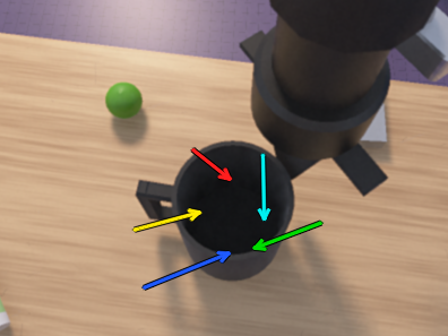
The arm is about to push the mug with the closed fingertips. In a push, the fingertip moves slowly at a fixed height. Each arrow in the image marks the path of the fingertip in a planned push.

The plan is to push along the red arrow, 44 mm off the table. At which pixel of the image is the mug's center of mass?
(225, 217)

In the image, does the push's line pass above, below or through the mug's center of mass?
Above it

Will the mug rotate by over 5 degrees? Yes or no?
Yes
